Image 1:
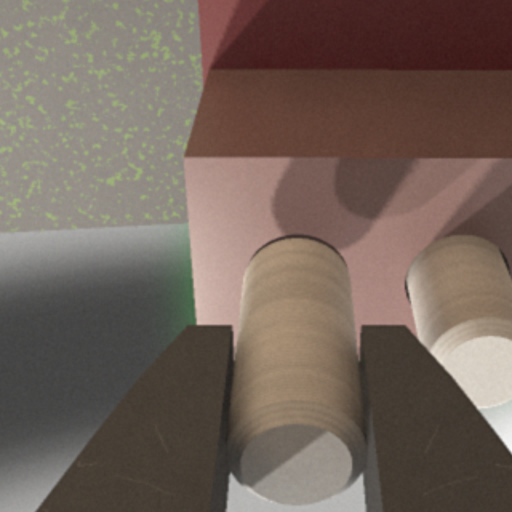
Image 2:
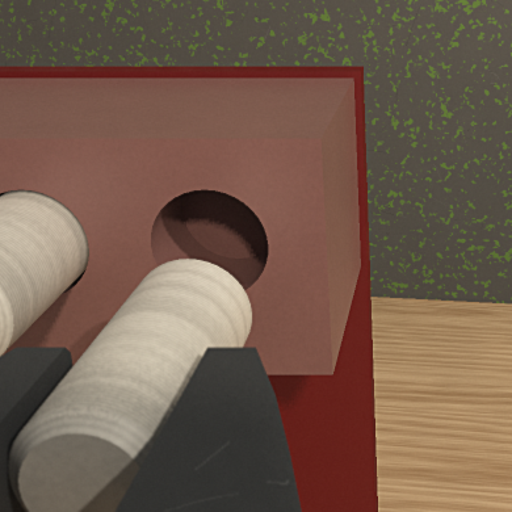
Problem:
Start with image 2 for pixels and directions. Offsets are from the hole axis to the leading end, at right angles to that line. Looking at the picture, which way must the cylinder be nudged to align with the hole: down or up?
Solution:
Up
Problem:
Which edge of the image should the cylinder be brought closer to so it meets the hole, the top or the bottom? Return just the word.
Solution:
top
